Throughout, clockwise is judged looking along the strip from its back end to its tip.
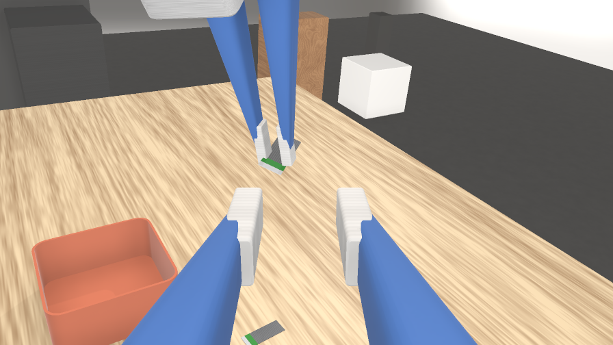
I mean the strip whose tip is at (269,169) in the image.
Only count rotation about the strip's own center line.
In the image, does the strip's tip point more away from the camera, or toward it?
toward
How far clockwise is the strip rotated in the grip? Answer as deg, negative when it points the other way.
-25
